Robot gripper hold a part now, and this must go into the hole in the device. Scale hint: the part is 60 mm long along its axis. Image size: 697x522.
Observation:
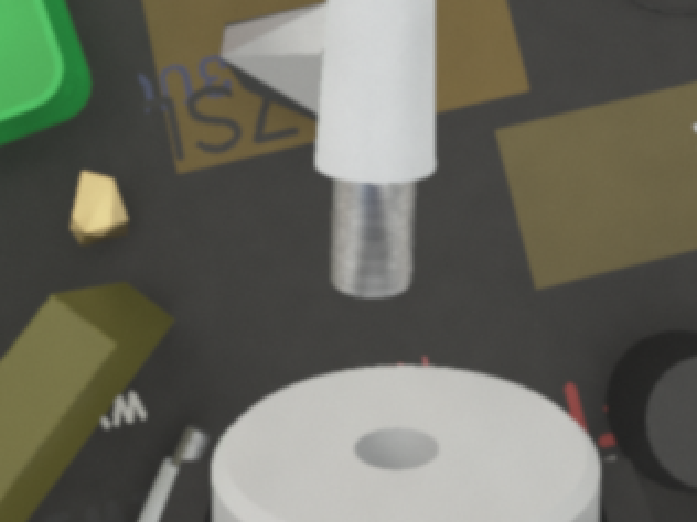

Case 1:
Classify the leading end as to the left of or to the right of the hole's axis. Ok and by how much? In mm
2.7 mm left
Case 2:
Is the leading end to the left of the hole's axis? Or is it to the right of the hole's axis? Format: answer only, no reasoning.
Left
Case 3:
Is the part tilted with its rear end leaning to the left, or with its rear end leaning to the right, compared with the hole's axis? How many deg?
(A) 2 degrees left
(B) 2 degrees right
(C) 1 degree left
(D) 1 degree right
B
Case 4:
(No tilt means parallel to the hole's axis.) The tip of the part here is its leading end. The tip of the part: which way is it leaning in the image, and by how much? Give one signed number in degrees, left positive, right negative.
2°
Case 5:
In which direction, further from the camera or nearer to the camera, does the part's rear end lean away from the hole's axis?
Nearer
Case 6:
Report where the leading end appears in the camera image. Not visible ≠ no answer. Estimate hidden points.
(370, 281)
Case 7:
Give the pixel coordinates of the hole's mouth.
(396, 448)
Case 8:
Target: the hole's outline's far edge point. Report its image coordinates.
(396, 427)
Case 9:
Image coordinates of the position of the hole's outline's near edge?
(397, 469)
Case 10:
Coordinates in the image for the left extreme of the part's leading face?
(332, 280)
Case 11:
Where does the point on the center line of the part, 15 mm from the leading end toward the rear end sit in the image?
(375, 141)
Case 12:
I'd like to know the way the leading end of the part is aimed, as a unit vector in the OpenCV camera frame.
[-0.04, 0.98, 0.18]
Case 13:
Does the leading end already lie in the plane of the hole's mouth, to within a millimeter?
No
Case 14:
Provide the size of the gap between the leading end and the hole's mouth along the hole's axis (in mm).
18.3
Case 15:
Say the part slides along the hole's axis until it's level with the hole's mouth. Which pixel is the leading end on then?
(371, 448)
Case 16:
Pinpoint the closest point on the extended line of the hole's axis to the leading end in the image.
(396, 281)
